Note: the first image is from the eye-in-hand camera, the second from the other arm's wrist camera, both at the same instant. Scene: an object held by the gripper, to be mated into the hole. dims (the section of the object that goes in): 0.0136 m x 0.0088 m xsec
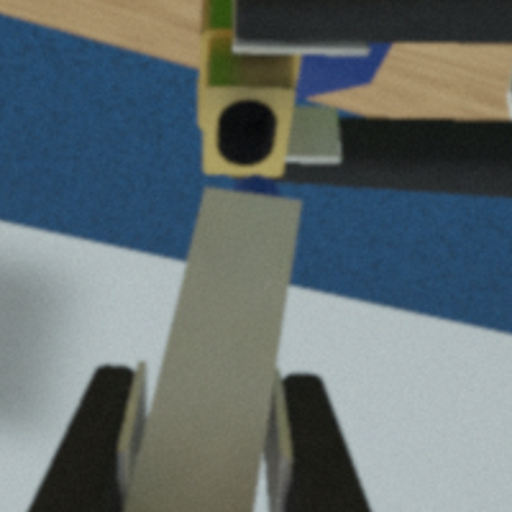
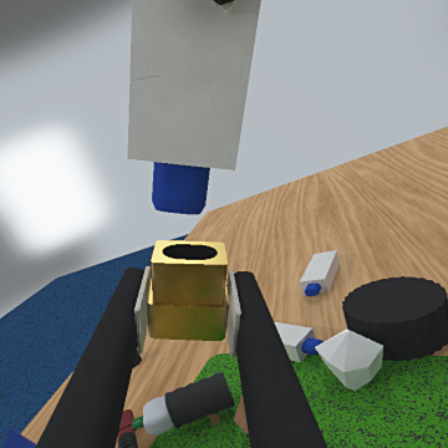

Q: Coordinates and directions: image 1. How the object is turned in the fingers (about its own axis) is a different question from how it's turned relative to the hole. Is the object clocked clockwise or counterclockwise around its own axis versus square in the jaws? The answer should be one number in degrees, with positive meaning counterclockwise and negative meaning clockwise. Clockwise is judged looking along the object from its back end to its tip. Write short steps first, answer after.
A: Across its tip, its midline runs from (235, 197) to (277, 203)
Square in the fingers, that would run from (235, 197) to (277, 203)
So it's rolled about 0°
Answer: 0
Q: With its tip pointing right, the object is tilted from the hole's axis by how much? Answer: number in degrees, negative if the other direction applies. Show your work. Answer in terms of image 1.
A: Tip at (256, 200)
50 mm back along its center line: (207, 447)
If it were straight, that would be at (252, 462)
The difference has a component of 44.6 px left
At about 6.85 px/mm, that's 44.6 / 6.85 = 6.5 mm
Its back end leans asin(6.5 / 50) = 7° that way, so its tip points right
Answer: 7
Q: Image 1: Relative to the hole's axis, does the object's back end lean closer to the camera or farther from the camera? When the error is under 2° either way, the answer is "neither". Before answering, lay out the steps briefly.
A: If it were straight, the object would be seen about 48° from end-on
It's seen about 44° from end-on
Its back end leans 48 - 44 = 4° closer to the camera, so its tip points farther from the camera
Answer: closer
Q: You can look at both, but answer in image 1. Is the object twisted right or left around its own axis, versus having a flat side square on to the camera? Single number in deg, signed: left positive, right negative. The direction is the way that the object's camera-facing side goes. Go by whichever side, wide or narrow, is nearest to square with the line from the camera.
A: 3
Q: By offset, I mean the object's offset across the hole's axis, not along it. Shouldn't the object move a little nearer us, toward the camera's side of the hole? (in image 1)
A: Yes
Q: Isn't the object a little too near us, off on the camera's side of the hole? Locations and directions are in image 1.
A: No
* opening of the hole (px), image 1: (246, 134)
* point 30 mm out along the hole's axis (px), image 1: (242, 270)
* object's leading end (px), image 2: (177, 210)
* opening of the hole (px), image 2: (189, 251)
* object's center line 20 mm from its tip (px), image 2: (186, 122)
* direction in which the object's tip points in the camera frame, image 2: [-0.10, 0.91, 0.41]
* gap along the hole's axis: 12.1 mm
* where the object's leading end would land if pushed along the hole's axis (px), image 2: (177, 254)
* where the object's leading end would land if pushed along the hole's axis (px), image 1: (257, 149)
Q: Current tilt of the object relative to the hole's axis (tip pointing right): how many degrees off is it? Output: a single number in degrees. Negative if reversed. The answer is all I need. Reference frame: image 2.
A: -4
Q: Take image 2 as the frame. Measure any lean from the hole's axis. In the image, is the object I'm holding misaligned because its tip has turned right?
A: No
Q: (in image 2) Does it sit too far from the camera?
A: No.
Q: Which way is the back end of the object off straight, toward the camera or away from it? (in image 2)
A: Away from the camera, by 8°.
